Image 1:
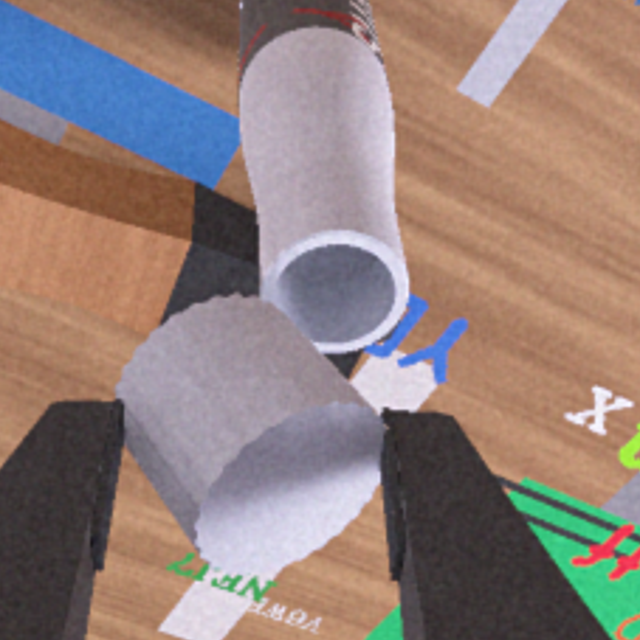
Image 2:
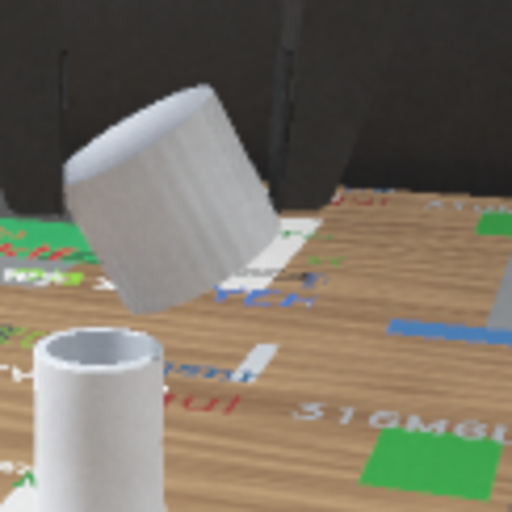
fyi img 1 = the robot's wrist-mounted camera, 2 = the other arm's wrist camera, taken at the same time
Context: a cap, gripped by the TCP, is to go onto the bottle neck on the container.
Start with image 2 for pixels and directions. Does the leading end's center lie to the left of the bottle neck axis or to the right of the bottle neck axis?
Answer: Right

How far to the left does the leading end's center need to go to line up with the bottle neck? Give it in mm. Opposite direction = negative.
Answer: +12.5

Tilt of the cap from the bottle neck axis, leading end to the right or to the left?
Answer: Right

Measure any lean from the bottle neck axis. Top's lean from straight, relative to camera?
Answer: 3° toward the camera.

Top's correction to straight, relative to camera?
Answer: 3° away from the camera.

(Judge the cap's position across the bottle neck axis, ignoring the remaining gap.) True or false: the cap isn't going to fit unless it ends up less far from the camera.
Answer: True

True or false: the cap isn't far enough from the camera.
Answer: False
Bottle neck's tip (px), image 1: (334, 296)
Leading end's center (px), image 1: (206, 381)
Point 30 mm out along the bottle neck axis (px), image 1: (356, 490)
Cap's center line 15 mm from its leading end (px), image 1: (279, 471)
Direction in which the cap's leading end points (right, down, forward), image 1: [-0.50, -0.61, 0.62]
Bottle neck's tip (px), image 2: (99, 347)
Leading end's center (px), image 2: (201, 264)
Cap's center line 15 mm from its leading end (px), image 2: (144, 158)
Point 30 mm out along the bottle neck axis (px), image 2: (99, 94)
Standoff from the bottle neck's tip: 8.3 mm
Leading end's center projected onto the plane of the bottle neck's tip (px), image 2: (199, 328)
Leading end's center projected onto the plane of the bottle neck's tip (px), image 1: (208, 334)
